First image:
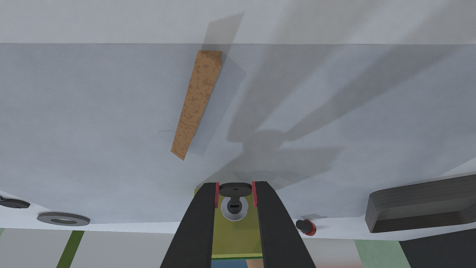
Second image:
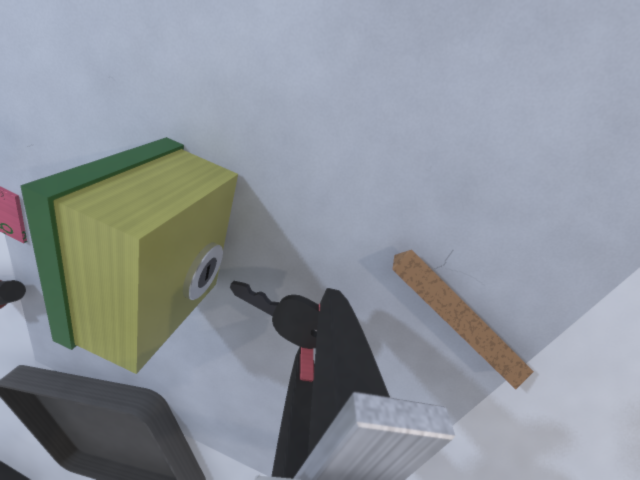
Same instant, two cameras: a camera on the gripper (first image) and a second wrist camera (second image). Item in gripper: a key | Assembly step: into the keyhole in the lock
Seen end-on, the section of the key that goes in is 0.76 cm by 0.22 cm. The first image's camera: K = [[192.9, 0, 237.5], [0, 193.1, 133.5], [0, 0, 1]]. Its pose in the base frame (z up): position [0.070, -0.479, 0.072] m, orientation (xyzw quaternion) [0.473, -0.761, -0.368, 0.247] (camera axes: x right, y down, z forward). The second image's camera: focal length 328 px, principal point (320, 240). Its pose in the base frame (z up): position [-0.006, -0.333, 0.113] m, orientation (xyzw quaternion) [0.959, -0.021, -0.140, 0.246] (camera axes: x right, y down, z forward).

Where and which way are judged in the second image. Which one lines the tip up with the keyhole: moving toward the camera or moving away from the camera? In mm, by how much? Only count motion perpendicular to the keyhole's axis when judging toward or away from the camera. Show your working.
The second image: tip at (231, 284), keyhole at (207, 272)
The first image: tip at (234, 202), keyhole at (234, 206)
Let g be the gap along the axis, d the offset away from the second image's camera, and s the offset downward in the second image
s ≈ 0.1 mm
In the second image it looks 10.4 mm out along the axis: 0.95 g + 0.31 d = 10.4
In the first image it looks 0.0 mm across the axis (right is positive): 0.74 d + 0.67 s = 0.0
Solving: g = 11.0 mm, d = -0.1 mm
Final answer: 0.1 mm away
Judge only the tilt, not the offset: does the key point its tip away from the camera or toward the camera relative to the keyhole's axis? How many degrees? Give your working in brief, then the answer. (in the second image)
If it were straight, the key would be seen about 76° from end-on
It's seen about 76° from end-on
Its tail end leans 76 - 76 = 0°
Final answer: 0°
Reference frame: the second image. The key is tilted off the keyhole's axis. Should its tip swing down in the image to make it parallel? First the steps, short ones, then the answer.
Tip at (231, 284)
30 mm back along its center line: (296, 319)
If it were straight, that would be at (299, 314)
The difference has a component of 5.6 px down in the image
At about 2.58 px/mm, that's 5.6 / 2.58 = 2.2 mm
Its tail end leans asin(2.2 / 30) = 4° that way, so its tip points up in the image
Final answer: yes
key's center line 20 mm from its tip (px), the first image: (235, 195)
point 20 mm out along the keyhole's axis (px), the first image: (234, 198)
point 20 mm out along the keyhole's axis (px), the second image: (251, 292)
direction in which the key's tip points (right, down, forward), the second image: [-0.88, -0.46, 0.08]
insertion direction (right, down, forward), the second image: [-0.91, -0.40, 0.05]
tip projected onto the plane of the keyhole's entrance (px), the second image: (207, 272)
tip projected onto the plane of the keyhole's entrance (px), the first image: (234, 206)
